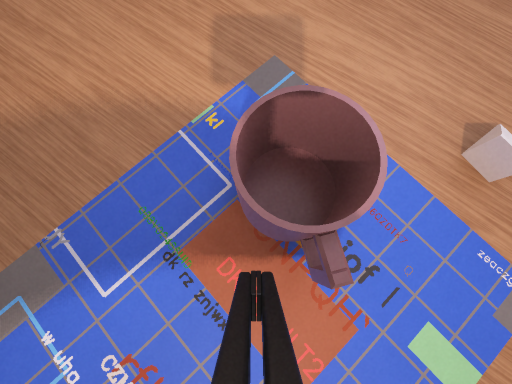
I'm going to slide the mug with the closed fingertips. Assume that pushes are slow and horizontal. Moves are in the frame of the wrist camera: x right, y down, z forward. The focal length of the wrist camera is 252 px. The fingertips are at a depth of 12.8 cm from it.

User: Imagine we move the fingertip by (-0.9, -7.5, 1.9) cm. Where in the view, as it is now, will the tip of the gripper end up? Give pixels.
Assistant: (240, 142)

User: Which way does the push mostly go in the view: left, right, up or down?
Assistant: up

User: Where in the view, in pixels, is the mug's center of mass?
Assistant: (297, 187)

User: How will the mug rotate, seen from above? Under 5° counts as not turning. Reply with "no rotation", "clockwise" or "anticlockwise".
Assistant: clockwise

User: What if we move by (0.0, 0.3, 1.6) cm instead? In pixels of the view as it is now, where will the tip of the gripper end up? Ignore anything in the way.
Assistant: (256, 277)

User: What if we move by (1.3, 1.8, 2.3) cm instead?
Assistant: (277, 298)

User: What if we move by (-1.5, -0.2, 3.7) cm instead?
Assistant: (233, 259)

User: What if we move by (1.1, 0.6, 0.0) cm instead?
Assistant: (277, 294)

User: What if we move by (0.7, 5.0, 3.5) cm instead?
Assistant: (266, 341)

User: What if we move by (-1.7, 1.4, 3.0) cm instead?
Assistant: (228, 288)

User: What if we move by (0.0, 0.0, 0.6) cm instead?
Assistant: (256, 279)
